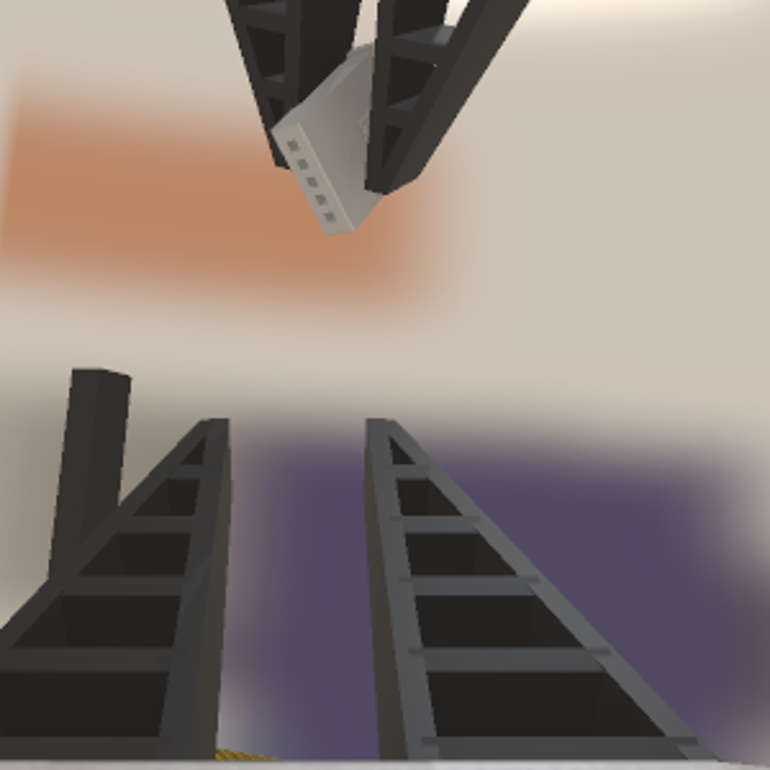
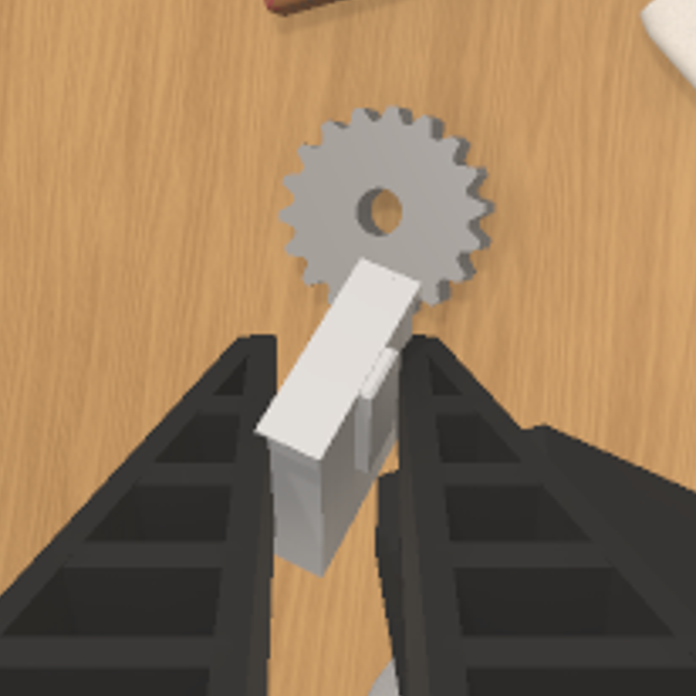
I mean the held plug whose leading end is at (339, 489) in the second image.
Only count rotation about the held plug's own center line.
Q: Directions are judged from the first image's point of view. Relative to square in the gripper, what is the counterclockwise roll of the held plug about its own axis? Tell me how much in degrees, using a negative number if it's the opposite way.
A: 27

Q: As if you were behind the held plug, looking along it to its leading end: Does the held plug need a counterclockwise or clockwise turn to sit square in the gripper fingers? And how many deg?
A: Counterclockwise, 27 degrees
